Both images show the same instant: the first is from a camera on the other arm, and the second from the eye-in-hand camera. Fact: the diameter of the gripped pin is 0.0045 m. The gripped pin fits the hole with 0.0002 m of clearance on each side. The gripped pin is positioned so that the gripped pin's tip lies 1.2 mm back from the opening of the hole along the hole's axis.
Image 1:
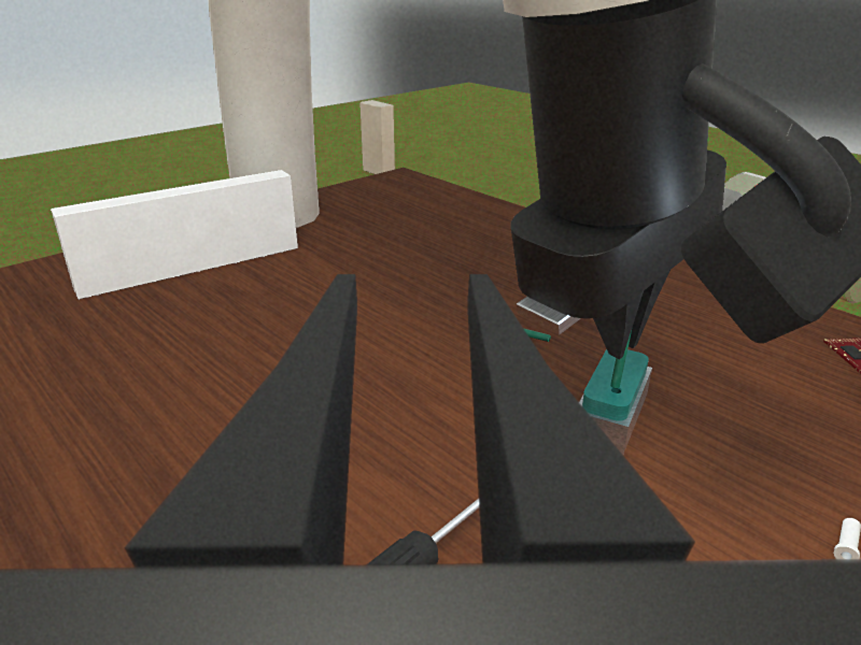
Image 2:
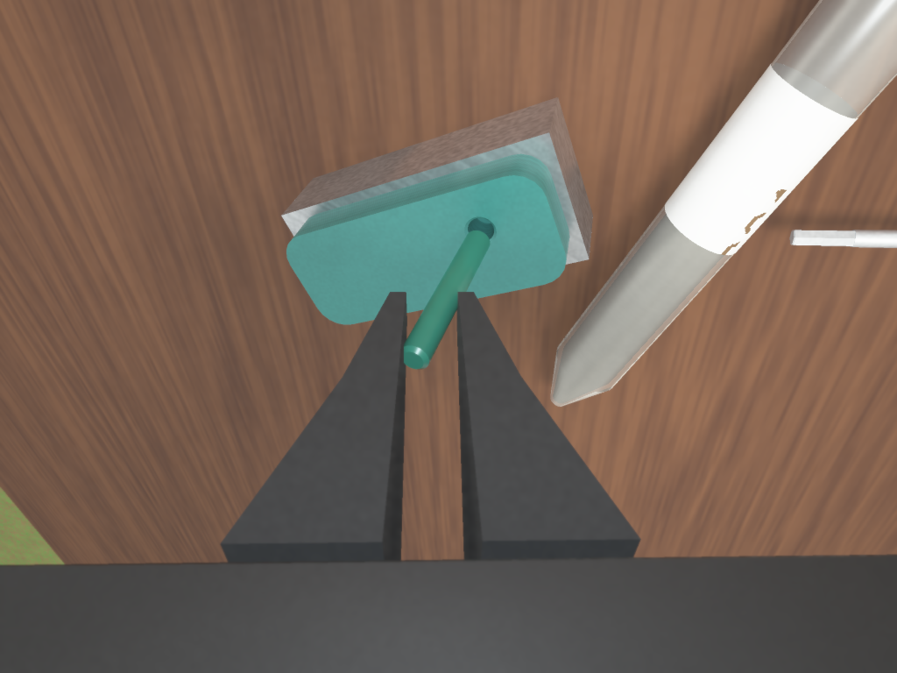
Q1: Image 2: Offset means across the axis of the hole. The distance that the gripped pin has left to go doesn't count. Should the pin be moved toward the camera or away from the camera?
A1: toward the camera
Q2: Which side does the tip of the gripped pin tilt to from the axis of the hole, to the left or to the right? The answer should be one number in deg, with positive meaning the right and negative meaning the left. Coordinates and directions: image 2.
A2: 6
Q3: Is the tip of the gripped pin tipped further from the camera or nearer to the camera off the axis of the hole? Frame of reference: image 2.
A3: Nearer
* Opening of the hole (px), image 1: (616, 389)
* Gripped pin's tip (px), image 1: (614, 386)
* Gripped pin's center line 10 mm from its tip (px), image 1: (618, 368)
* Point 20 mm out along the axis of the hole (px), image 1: (622, 354)
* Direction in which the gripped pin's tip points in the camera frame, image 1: [-0.07, 0.91, 0.41]
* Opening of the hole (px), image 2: (480, 231)
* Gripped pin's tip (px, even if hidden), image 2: (478, 239)
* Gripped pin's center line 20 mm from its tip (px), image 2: (441, 308)
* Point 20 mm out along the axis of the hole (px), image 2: (456, 298)
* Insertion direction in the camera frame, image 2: [0.22, -0.63, 0.74]
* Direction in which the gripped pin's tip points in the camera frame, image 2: [0.32, -0.63, 0.70]
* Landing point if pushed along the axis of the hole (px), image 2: (480, 236)
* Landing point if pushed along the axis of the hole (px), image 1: (614, 388)
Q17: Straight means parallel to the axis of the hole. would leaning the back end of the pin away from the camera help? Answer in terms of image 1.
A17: no
